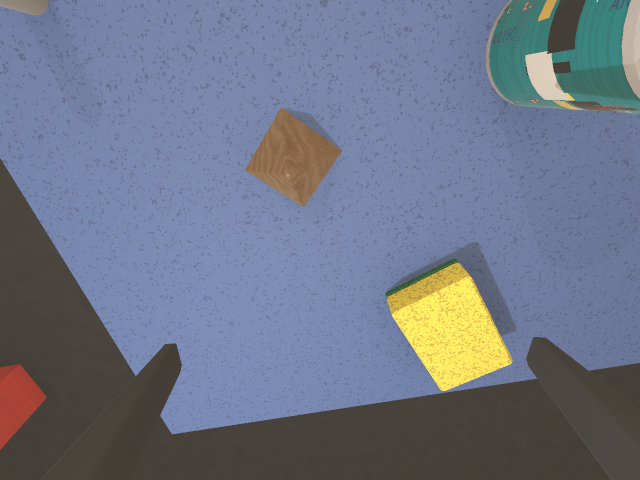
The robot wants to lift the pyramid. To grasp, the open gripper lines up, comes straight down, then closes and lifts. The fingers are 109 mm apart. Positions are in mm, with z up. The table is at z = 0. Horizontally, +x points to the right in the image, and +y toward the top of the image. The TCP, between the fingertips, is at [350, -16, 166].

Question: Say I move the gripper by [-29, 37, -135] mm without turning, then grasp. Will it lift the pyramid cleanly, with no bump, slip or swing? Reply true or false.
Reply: false

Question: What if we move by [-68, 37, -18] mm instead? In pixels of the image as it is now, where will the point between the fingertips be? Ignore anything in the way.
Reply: [136, 219]

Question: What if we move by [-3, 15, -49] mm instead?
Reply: [338, 241]

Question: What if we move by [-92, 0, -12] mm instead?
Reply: [82, 327]

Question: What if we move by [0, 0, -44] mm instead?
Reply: [343, 277]

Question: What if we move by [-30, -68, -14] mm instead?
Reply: [276, 446]

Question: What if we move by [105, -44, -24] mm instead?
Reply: [584, 386]

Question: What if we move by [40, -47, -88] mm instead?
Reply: [399, 304]

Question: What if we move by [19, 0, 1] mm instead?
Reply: [416, 352]
